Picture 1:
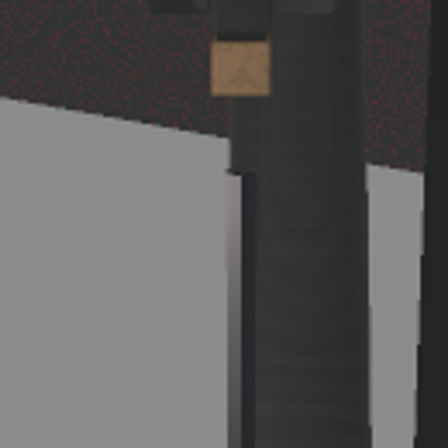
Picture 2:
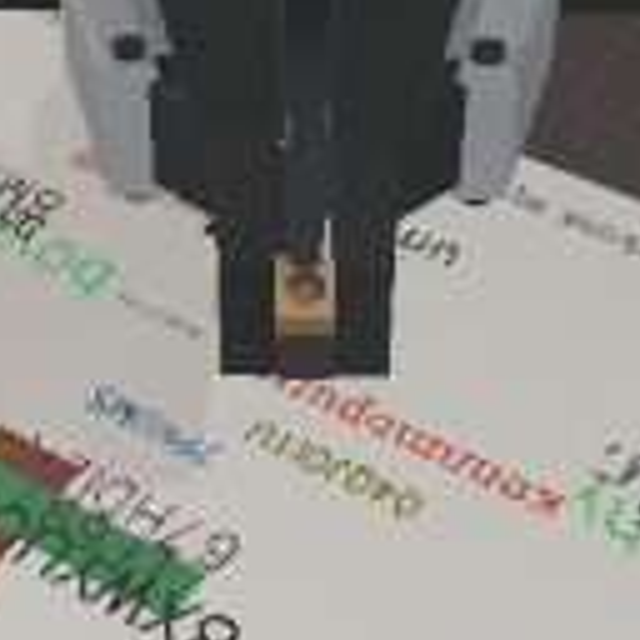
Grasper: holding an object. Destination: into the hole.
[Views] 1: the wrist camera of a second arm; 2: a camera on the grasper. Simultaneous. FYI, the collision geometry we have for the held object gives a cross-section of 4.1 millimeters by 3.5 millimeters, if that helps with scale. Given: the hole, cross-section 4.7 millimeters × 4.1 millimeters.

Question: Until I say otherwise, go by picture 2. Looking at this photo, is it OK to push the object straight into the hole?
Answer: Yes. It's lined up and straight, so guide it straight in.
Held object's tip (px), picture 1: x=241, y=169
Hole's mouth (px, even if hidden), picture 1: x=241, y=89
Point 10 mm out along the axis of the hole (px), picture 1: x=241, y=172
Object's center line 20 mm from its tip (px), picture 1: x=241, y=327
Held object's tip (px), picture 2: x=305, y=254
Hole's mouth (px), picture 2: x=305, y=287
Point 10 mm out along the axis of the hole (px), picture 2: x=305, y=253
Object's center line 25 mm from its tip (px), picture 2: x=306, y=154
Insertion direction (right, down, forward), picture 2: [0.01, 0.25, 0.97]
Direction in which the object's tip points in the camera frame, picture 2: [0.01, 0.25, 0.97]
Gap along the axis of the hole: 10 mm
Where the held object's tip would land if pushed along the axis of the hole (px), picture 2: x=305, y=287
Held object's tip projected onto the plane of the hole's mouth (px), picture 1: x=241, y=89
